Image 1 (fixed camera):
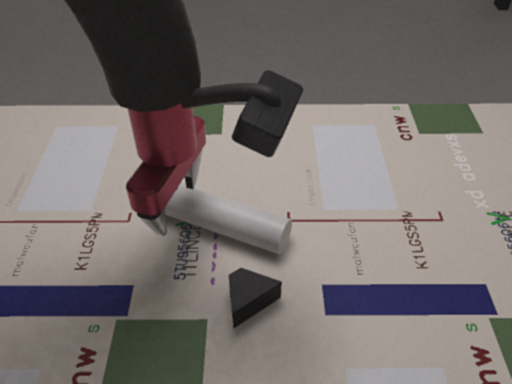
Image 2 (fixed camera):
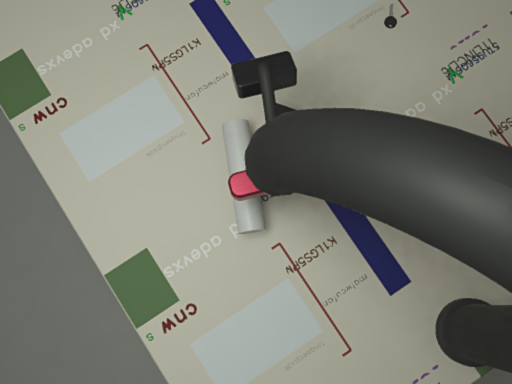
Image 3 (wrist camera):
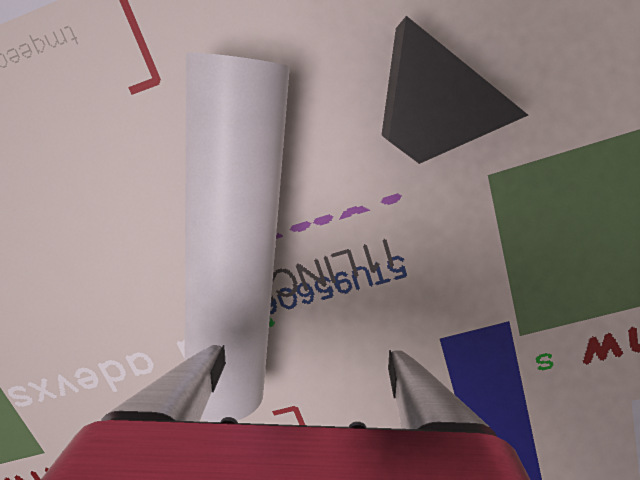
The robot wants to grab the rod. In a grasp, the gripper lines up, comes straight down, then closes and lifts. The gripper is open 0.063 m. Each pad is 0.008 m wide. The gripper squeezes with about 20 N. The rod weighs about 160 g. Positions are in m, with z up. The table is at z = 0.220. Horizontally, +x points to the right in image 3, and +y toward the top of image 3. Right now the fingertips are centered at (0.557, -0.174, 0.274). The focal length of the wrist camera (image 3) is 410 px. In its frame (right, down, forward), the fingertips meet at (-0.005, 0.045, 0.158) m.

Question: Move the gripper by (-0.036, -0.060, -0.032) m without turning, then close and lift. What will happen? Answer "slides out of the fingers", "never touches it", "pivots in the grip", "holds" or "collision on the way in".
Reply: never touches it

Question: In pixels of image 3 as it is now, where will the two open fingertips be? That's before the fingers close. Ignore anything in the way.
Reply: (179, 416) and (302, 421)

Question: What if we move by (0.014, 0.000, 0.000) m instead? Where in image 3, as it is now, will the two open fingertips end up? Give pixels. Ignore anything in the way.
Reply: (261, 355) and (426, 360)

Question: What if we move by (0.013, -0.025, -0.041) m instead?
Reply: (276, 349) and (403, 353)

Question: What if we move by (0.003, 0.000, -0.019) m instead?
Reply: (244, 328) and (391, 332)

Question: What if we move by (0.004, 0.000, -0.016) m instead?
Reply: (245, 331) and (394, 335)

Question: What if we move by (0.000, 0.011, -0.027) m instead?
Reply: (239, 297) and (382, 300)

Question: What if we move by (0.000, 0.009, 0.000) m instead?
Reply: (223, 334) and (389, 338)
